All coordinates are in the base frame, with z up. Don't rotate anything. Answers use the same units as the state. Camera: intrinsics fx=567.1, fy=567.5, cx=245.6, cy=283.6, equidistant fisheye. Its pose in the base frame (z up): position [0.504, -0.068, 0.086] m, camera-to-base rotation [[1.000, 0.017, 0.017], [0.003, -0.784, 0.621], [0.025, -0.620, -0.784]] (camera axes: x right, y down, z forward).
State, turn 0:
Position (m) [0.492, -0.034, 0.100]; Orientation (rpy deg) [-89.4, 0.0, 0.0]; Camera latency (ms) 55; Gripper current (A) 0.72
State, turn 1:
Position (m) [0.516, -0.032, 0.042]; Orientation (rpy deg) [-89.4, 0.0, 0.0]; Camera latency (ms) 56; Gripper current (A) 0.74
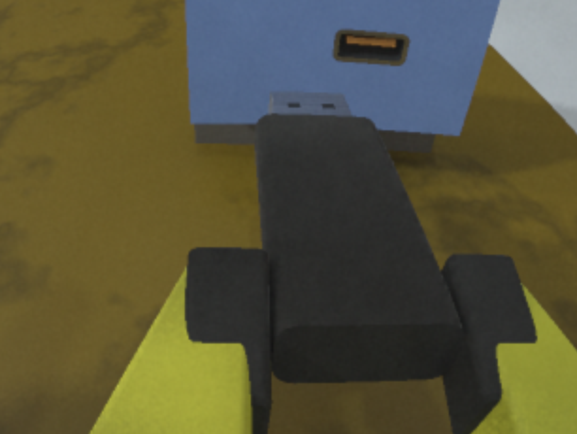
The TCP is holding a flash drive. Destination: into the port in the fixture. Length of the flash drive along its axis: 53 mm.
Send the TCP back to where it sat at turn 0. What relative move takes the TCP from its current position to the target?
[-0.024, -0.002, 0.058]
